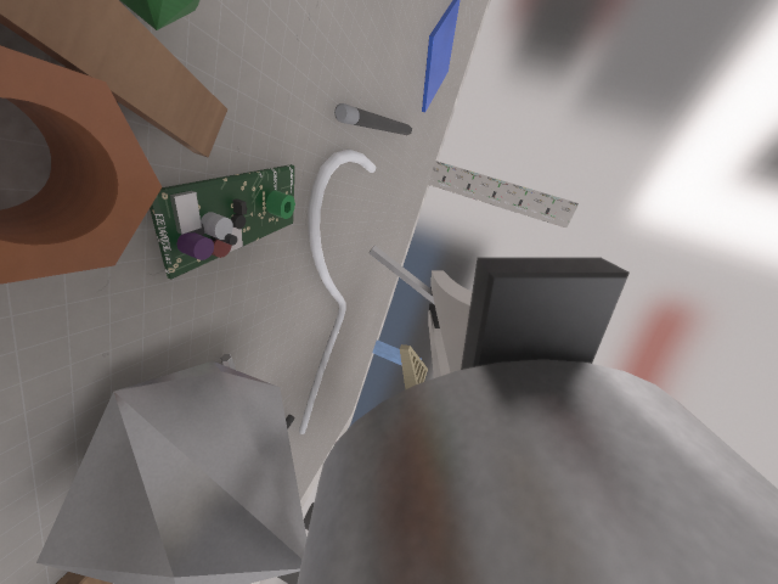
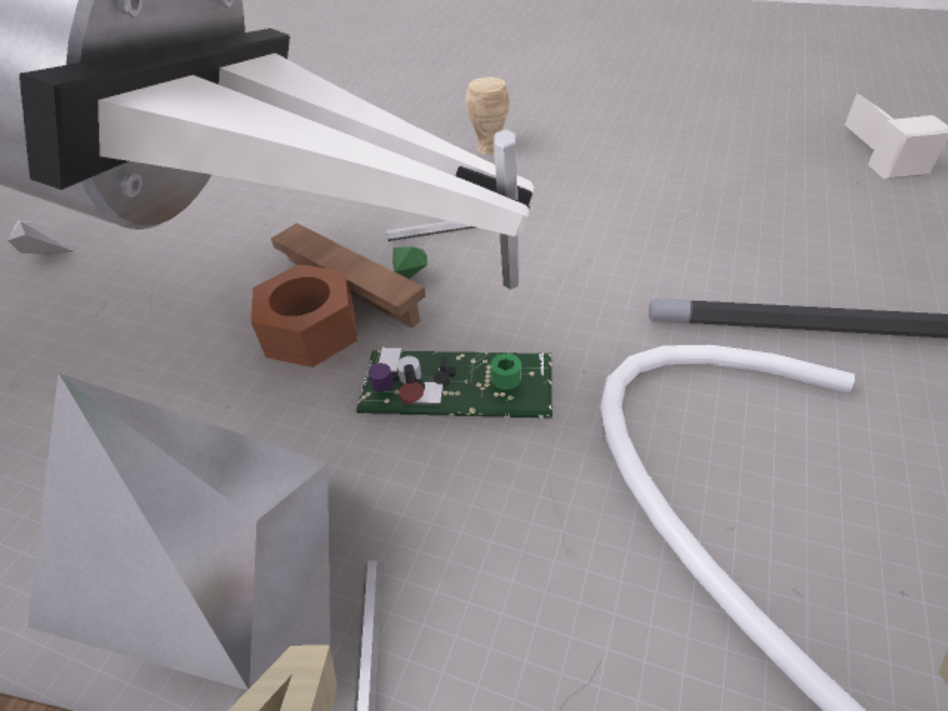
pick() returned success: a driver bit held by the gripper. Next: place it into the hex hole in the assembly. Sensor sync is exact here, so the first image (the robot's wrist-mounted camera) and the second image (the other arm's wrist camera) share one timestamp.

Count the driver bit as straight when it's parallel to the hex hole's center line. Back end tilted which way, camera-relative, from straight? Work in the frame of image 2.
Toward the camera.
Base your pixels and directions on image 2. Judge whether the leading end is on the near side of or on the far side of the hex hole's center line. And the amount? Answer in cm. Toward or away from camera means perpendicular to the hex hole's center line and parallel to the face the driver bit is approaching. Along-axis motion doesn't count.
0.61 cm to the near side
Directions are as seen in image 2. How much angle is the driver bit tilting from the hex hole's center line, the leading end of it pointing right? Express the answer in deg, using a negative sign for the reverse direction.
1
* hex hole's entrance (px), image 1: (288, 207)
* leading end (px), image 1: (371, 249)
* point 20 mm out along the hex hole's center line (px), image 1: (331, 223)
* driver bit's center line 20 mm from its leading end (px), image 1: (410, 279)
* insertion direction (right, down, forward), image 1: [-0.92, -0.36, 0.16]
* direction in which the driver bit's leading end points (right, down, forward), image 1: [-0.79, -0.61, -0.04]
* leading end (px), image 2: (511, 282)
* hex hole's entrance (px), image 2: (505, 364)
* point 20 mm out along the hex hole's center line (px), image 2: (504, 316)
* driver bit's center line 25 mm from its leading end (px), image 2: (508, 225)
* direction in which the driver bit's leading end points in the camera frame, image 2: [0.07, 0.40, 0.91]
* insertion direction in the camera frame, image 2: [0.05, 0.69, 0.72]
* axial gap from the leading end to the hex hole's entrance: 3.74 cm
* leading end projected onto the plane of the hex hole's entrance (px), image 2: (512, 378)
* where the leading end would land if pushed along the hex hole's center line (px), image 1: (291, 219)
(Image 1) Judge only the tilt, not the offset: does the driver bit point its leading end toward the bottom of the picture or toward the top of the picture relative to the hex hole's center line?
up
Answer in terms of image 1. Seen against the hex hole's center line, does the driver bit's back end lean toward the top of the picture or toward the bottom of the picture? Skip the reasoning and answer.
down
